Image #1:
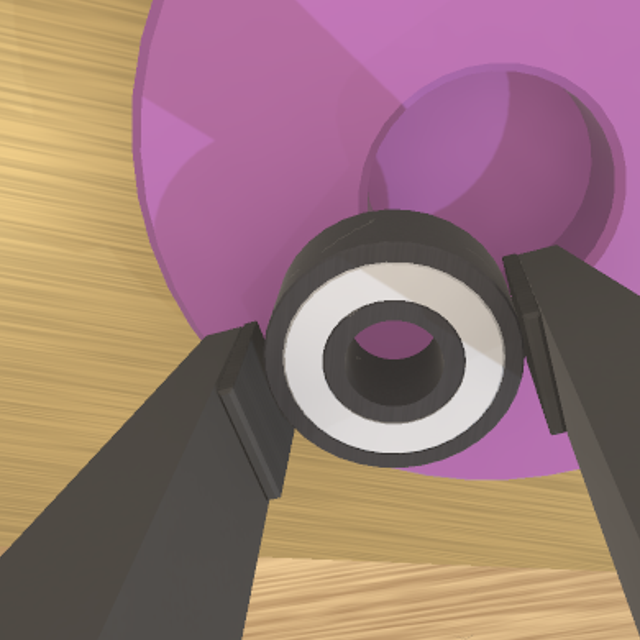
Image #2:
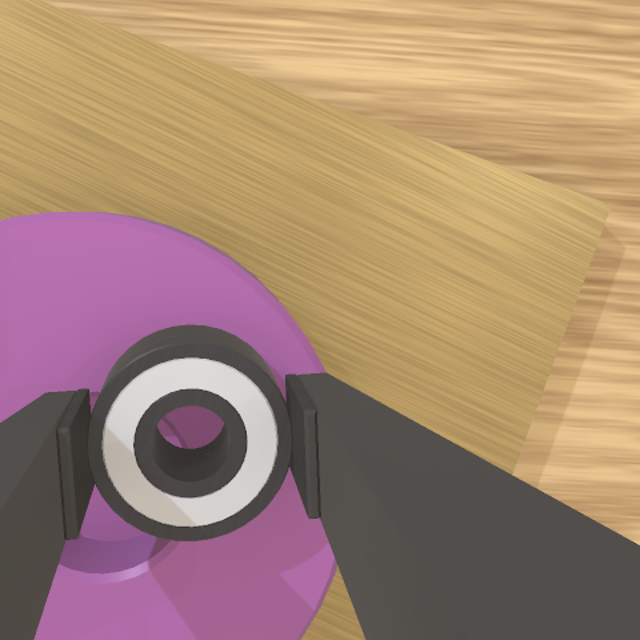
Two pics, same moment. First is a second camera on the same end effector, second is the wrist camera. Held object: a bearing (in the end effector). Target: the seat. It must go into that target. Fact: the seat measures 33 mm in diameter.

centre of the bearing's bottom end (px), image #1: (393, 320)
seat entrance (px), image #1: (492, 201)
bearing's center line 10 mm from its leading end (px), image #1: (394, 356)
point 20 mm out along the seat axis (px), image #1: (524, 265)
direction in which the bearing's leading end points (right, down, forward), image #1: [0.00, -0.43, 0.90]
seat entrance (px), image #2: (99, 488)
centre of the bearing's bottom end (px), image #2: (190, 415)
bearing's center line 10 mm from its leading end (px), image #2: (190, 438)
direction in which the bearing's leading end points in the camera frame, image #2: [-0.06, -0.09, 0.99]
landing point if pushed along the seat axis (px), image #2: (190, 413)
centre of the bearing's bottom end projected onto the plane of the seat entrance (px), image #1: (393, 317)
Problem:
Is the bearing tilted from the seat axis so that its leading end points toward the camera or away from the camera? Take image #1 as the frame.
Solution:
away
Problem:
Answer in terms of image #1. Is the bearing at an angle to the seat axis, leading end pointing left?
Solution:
no
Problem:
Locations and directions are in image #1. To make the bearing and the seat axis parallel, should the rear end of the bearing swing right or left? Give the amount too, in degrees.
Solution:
right, 2°
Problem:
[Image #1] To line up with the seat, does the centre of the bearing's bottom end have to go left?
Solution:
no
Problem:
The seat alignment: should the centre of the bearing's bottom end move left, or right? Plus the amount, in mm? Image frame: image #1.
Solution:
right, 17.0 mm
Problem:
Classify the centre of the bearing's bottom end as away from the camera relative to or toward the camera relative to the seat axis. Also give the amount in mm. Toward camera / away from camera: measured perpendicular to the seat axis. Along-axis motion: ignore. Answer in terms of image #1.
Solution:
away, 13.0 mm
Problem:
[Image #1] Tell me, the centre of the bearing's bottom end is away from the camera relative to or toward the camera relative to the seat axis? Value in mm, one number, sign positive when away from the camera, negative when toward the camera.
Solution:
13.0
